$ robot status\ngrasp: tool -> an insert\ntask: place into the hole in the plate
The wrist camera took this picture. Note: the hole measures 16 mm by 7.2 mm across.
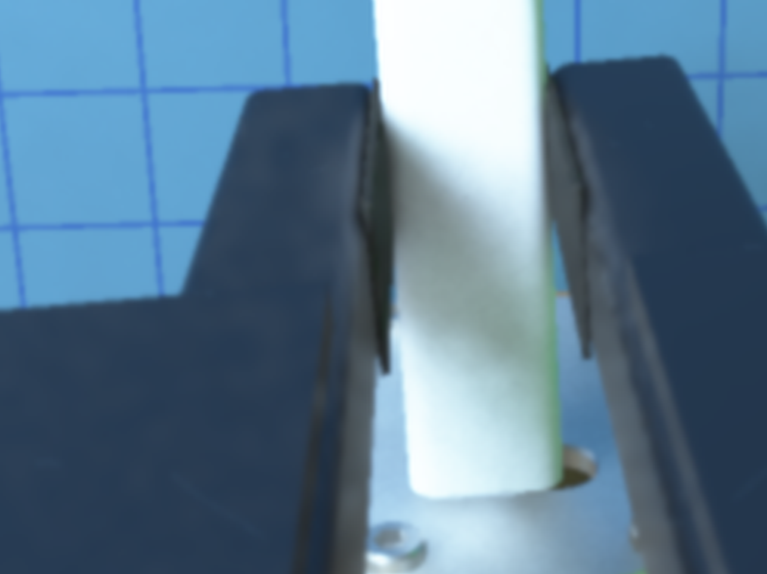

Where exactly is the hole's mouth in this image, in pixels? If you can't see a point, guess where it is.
(511, 469)
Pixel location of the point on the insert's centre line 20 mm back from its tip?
(475, 287)
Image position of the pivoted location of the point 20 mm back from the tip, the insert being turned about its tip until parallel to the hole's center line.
(475, 287)
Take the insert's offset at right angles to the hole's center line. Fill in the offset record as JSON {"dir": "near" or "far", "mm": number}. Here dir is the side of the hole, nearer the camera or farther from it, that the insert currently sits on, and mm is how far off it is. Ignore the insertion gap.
{"dir": "near", "mm": 2.6}
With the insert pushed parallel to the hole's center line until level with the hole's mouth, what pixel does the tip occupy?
(487, 485)
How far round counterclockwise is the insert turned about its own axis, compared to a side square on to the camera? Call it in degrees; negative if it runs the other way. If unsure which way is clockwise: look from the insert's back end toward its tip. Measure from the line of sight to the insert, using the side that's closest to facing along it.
1
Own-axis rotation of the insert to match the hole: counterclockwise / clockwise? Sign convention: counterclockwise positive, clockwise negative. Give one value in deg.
0
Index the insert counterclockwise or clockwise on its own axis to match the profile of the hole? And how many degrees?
0°
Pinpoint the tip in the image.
(487, 484)
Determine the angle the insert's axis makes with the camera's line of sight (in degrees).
58
